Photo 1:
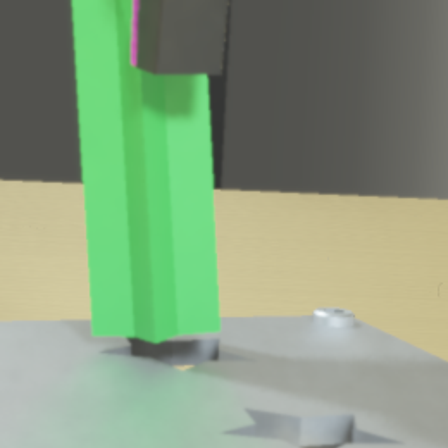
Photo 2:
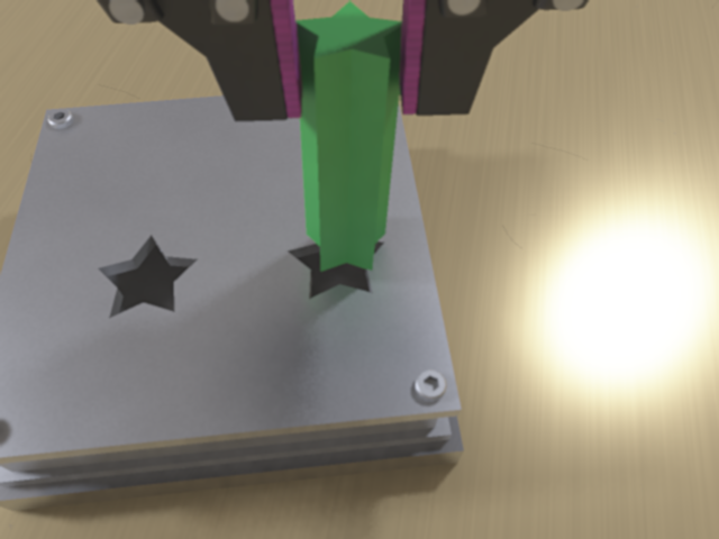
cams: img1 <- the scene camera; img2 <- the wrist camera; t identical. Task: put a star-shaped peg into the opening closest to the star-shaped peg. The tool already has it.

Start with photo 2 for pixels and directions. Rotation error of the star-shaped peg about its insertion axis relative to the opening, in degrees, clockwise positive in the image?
+4
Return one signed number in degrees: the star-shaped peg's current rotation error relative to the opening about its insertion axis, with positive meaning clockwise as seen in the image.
4
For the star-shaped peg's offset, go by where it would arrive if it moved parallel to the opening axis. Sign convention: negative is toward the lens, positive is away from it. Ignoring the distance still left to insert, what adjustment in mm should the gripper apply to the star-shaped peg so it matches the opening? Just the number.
-2.5
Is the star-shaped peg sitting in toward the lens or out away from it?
out
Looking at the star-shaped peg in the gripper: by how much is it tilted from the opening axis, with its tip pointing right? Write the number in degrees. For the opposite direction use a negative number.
-3
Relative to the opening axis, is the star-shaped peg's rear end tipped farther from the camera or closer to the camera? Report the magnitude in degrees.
farther, 5 degrees
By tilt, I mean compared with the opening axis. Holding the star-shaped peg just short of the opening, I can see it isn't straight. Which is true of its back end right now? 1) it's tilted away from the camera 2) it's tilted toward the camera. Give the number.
1
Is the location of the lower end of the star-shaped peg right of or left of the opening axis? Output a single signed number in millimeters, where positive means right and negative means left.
+2.4
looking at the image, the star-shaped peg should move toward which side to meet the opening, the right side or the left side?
the left side
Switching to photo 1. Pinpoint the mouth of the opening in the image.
(176, 350)
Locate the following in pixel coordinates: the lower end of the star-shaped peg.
(156, 329)
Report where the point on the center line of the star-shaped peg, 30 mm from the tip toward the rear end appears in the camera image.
(145, 136)
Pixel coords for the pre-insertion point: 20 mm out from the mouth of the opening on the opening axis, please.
(182, 222)
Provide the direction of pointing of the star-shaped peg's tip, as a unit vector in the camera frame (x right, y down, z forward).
[0.07, 0.99, 0.09]
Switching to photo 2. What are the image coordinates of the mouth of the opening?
(337, 259)
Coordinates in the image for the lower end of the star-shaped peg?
(346, 244)
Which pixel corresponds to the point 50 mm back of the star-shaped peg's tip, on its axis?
(350, 58)
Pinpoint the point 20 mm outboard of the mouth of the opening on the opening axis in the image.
(333, 208)
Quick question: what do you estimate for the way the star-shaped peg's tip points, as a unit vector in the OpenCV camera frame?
[-0.03, 0.63, 0.78]
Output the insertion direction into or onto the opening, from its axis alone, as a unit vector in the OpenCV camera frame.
[0.01, 0.55, 0.84]
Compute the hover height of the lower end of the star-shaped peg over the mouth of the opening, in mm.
2.8 mm
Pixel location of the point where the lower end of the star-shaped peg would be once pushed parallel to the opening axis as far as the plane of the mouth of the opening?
(346, 250)
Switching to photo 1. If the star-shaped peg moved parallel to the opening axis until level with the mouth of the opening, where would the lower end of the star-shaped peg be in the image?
(155, 347)
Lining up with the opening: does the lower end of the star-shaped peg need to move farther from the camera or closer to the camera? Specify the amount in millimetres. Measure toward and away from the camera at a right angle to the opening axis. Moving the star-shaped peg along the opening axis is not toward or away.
closer, 1.3 mm
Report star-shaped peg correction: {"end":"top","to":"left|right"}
{"end":"top","to":"right"}
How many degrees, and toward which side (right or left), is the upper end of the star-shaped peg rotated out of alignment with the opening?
6° to the left
